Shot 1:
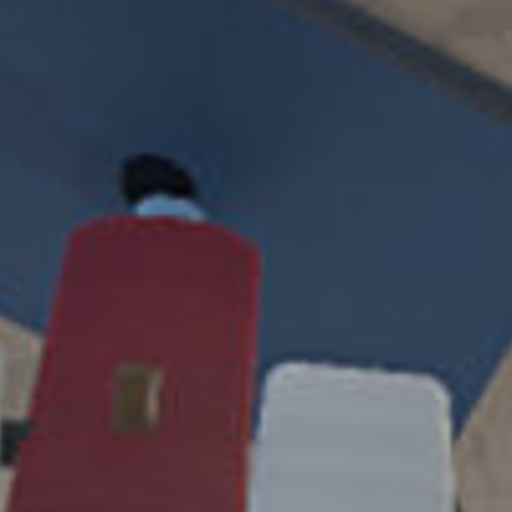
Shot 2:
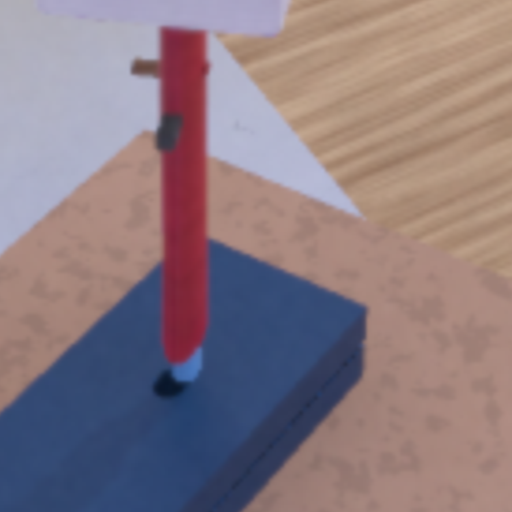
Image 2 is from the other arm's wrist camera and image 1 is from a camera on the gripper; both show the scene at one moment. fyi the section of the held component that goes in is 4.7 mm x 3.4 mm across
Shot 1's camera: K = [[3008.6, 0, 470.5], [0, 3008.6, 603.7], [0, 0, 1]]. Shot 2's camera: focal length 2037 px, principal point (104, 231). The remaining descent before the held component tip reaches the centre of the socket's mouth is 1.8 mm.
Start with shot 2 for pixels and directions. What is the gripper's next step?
Roll the held component 22 degrees clockwise, as seen from its rear end. Move the held component 2.0 mm left and 0.6 mm closer to the camera. Then guide it straight in.
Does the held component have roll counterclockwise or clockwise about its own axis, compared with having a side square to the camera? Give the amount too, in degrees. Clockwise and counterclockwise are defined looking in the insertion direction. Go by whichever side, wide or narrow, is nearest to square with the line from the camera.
Can't tell exactly from this view: probably between 39 degrees clockwise and 5 degrees clockwise. I'd look again from closer, or from another side.
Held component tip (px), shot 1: (168, 221)
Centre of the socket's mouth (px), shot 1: (157, 186)
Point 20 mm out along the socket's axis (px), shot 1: (142, 275)
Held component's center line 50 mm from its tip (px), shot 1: (128, 494)
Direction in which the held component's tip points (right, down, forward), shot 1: [-0.05, -0.40, 0.91]
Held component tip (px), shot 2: (186, 369)
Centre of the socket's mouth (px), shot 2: (170, 383)
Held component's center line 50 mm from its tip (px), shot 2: (182, 48)
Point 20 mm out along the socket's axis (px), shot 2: (168, 265)
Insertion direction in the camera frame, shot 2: [0.03, 0.77, 0.64]
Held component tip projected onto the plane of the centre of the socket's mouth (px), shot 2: (186, 379)
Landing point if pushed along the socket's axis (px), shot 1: (169, 214)
